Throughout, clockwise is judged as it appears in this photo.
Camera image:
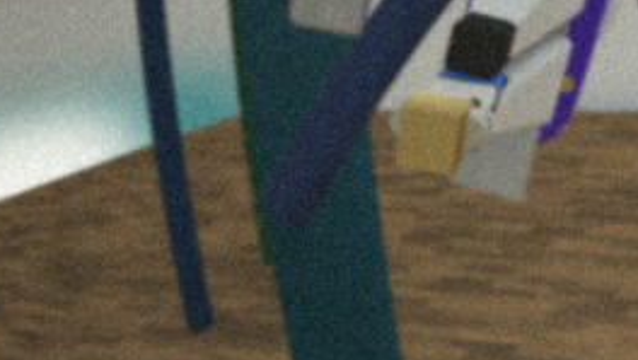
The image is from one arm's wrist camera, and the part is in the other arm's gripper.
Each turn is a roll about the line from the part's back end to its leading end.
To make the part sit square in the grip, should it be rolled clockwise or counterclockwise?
Clockwise
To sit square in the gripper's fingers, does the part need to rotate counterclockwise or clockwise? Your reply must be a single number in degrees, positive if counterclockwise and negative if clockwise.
-5
